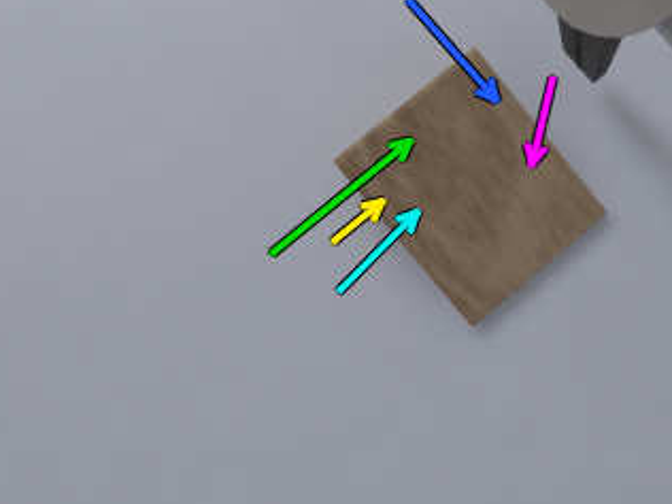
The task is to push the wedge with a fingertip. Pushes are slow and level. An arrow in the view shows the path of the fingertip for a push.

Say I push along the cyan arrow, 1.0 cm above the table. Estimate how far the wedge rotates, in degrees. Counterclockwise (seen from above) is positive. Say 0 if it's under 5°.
0
